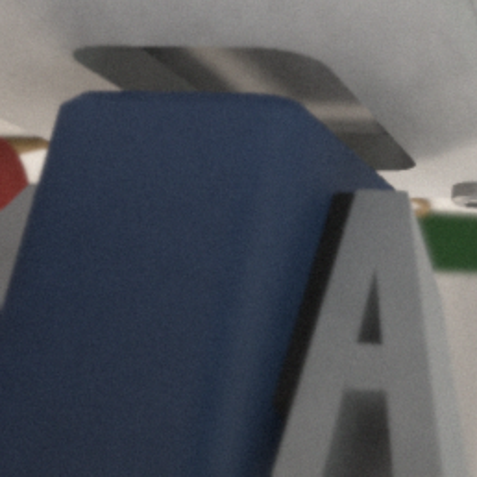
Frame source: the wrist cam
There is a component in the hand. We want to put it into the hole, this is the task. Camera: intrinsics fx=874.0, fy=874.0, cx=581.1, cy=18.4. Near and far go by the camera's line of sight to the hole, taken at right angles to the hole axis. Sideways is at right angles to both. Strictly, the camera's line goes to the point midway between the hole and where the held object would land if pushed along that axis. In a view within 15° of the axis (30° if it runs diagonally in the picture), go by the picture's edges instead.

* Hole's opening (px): (273, 121)
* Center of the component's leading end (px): (266, 153)
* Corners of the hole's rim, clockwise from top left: (48, 44), (311, 47), (423, 171), (249, 168)
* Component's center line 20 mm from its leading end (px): (217, 417)
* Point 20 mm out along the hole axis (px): (227, 376)
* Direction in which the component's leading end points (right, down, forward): [0.03, -0.91, 0.40]
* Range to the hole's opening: 7.9 cm
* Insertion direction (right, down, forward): [0.03, -0.92, 0.40]
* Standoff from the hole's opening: 3 mm
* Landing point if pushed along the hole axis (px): (271, 120)
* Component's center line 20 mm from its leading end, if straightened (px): (217, 417)
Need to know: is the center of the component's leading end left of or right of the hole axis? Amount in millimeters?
0 mm
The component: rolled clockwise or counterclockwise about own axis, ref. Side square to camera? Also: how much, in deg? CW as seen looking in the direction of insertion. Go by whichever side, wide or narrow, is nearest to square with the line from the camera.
Counterclockwise, 24 degrees
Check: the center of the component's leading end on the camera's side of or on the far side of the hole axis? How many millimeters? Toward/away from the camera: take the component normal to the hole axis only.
0 mm
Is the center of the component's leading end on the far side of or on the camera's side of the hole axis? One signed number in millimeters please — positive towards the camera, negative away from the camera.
0
